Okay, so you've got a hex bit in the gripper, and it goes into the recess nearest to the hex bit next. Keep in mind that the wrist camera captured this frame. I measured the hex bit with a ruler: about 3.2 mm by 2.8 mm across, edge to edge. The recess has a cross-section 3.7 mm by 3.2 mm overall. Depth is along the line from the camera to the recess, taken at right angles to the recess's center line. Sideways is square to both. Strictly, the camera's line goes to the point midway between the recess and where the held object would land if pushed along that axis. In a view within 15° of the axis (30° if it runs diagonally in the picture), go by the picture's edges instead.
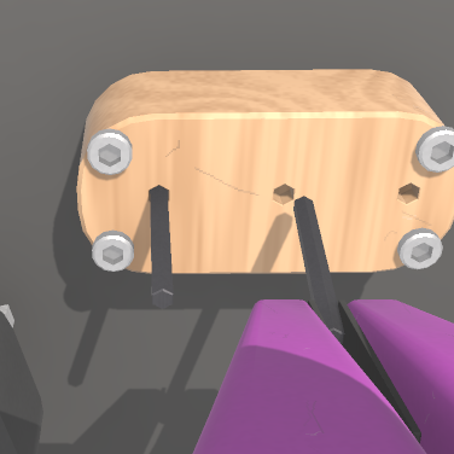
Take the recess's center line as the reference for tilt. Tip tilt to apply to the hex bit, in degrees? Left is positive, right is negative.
+3°

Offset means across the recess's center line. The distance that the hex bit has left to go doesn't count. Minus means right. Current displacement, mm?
-2.3 mm
